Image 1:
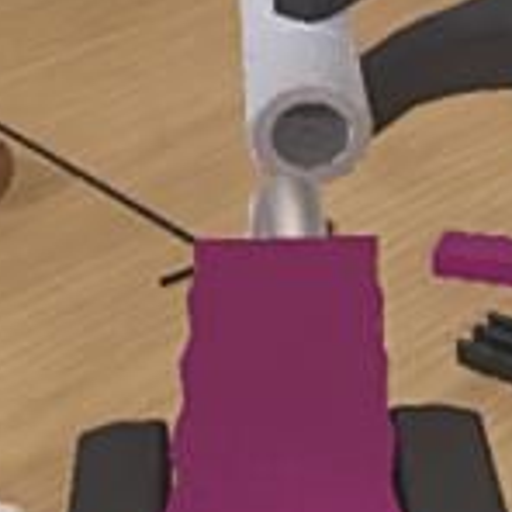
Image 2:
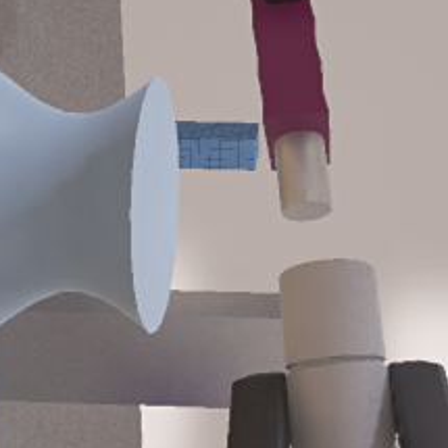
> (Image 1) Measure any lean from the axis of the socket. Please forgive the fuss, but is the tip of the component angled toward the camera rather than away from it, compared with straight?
Yes
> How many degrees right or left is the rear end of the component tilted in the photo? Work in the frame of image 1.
3° left.
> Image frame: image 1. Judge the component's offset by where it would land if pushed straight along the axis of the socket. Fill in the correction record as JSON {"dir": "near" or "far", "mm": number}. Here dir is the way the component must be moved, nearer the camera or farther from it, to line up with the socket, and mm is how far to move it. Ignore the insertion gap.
{"dir": "near", "mm": 1.5}
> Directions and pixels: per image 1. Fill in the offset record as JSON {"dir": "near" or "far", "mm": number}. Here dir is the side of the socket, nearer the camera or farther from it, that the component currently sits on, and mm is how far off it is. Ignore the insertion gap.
{"dir": "far", "mm": 1.5}
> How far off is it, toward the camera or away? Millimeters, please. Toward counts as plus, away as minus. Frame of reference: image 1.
-1.5 mm
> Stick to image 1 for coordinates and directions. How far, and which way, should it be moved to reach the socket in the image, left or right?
2.7 mm right
